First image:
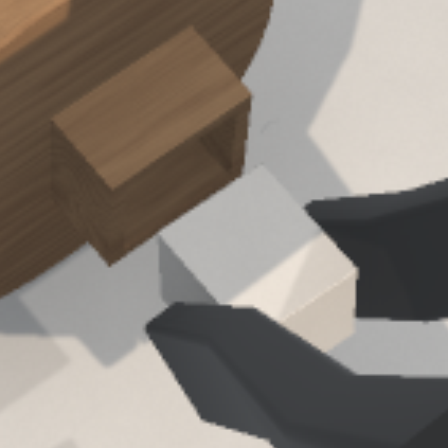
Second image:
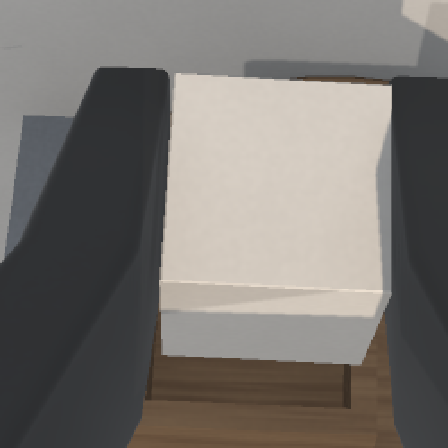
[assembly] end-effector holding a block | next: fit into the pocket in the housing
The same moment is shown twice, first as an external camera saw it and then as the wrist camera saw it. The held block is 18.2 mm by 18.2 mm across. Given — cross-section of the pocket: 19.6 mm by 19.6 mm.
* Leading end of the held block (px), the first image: [210, 230]
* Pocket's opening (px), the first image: [179, 181]
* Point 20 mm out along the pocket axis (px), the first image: [268, 283]
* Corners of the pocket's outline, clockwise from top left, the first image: [126, 188], [237, 112], [230, 176], [123, 249]
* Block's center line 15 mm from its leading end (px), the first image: [275, 304]
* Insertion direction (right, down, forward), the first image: [-0.63, -0.70, 0.34]
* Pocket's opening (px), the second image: [252, 308]
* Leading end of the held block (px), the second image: [265, 265]
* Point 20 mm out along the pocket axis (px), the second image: [257, 218]
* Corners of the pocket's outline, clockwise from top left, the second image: [159, 215], [351, 223], [350, 408], [145, 400]
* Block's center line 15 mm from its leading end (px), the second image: [275, 208]
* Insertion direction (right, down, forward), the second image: [-0.04, 0.50, 0.86]
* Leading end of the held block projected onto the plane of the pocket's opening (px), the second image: [262, 300]
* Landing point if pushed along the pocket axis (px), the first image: [173, 188]

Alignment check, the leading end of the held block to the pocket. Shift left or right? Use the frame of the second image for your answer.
Left

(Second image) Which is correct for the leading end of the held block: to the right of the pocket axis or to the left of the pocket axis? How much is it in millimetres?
1 mm right

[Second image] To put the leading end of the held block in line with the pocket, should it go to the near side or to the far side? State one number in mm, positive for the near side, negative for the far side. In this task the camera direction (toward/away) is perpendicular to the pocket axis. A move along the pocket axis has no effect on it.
1

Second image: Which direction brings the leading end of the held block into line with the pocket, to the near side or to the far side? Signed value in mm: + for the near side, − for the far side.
1

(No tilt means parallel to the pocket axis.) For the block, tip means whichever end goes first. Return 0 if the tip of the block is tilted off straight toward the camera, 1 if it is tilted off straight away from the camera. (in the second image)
1

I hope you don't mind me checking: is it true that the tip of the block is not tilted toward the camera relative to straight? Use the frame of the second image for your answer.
Yes

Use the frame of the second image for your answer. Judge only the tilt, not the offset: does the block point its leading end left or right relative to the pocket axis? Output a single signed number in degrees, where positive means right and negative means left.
-1.6

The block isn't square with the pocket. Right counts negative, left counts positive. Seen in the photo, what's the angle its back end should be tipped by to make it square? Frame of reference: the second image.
1.6°
